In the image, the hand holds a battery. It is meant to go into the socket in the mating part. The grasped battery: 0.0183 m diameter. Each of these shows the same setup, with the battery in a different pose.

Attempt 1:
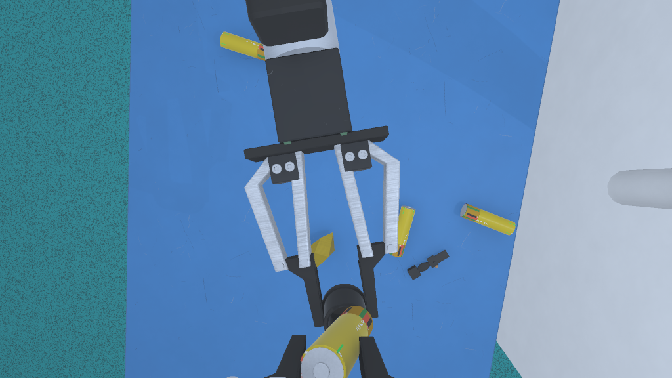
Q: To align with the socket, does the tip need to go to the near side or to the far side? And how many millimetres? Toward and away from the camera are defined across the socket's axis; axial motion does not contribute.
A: 5 mm to the far side
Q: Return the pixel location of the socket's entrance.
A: (346, 324)
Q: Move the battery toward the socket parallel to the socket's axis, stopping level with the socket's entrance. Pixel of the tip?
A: (355, 315)

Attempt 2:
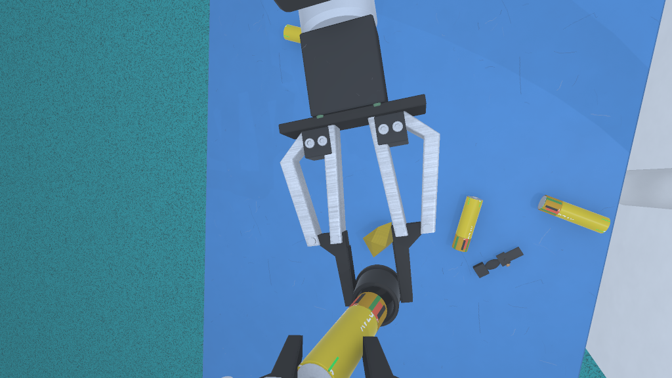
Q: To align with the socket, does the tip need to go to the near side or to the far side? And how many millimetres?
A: 1 mm to the near side
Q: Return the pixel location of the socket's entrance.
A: (374, 304)
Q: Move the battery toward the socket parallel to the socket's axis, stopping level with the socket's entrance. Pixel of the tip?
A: (371, 306)

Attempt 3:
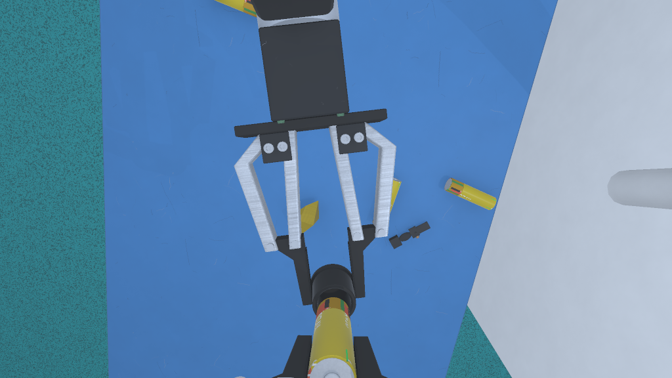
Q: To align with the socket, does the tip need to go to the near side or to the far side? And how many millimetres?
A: 3 mm to the far side
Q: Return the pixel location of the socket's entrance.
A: (334, 304)
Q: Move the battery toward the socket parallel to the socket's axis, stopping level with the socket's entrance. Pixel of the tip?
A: (332, 300)

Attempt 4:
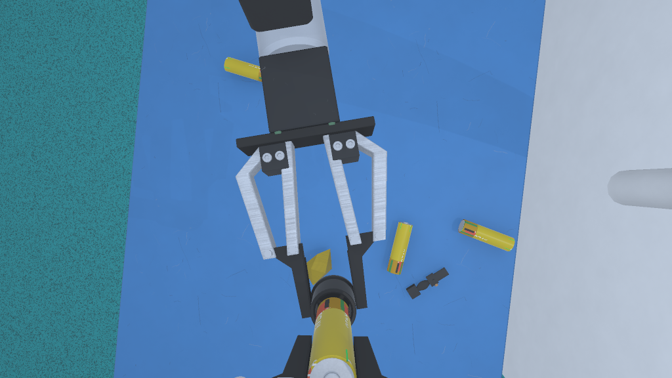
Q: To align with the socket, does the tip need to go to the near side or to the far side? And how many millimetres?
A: 0 mm
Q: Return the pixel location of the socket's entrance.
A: (333, 311)
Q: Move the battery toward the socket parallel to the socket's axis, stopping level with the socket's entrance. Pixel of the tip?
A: (333, 311)

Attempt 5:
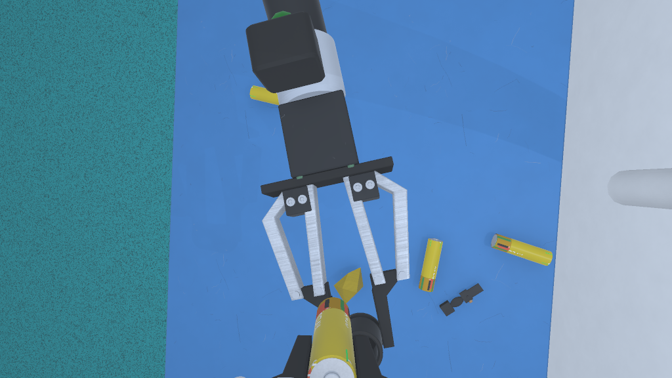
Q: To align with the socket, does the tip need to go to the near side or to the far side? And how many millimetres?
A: 24 mm to the far side
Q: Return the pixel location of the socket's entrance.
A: (360, 352)
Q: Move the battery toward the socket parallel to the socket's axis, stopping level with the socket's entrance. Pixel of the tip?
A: (334, 307)

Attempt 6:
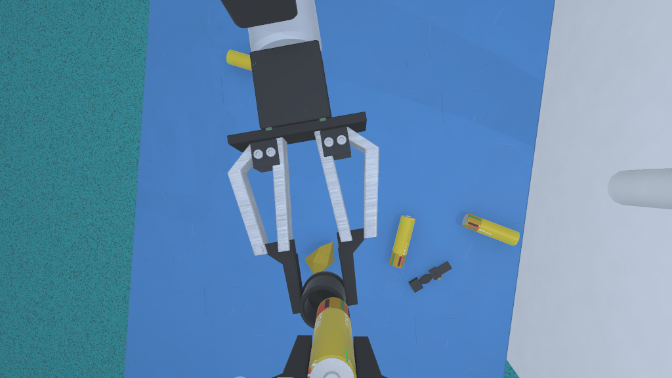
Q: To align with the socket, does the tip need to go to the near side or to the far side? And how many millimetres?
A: 0 mm
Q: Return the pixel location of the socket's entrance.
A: (322, 308)
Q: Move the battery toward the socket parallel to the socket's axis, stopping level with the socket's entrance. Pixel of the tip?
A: (333, 310)

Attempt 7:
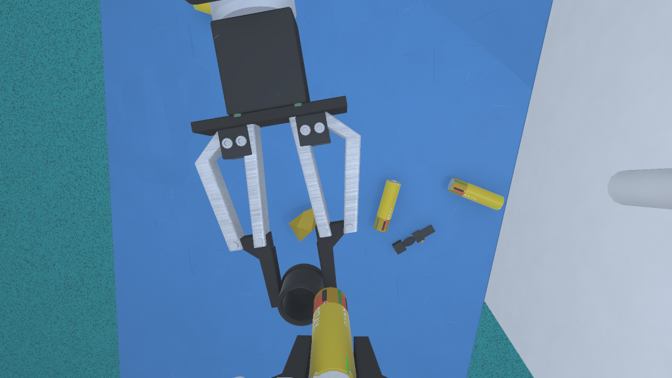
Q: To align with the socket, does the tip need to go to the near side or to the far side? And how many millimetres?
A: 4 mm to the far side
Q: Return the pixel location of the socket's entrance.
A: (300, 305)
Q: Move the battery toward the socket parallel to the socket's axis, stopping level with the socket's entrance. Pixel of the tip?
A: (330, 301)
